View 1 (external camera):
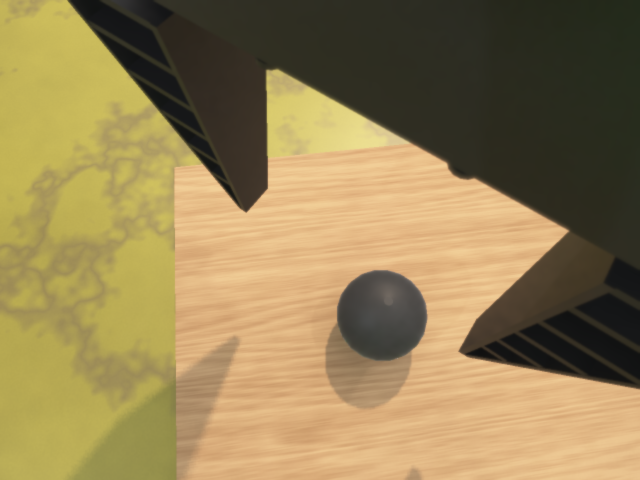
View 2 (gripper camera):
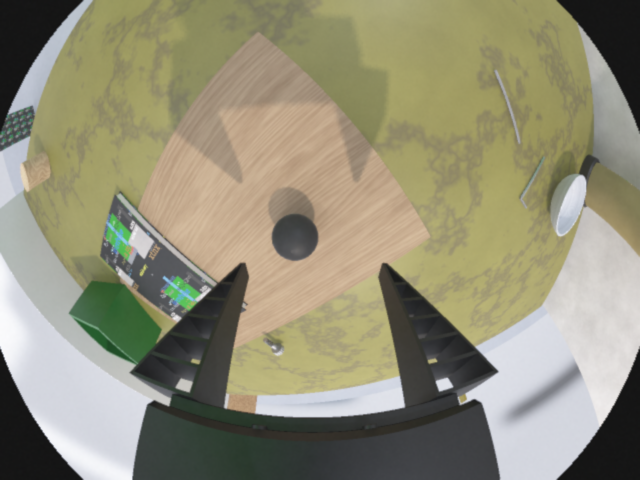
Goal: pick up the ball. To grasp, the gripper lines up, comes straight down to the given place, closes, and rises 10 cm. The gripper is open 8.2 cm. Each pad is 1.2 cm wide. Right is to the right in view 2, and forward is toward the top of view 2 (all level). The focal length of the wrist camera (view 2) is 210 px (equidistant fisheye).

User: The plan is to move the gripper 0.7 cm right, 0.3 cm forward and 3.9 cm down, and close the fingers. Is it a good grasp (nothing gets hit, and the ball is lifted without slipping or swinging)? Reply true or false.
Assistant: true

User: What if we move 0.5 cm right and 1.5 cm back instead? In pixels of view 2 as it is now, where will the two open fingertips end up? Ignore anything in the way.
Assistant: (259, 286) and (382, 285)

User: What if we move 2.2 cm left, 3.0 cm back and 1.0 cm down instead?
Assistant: (232, 289) and (340, 291)

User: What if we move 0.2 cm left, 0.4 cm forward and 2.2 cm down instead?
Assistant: (250, 243) and (369, 243)
